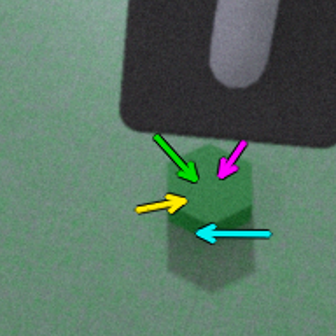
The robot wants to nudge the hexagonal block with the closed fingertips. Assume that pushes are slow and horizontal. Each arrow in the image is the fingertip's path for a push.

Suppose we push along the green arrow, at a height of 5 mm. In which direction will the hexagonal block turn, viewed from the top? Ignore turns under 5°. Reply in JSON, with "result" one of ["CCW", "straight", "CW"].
{"result": "straight"}
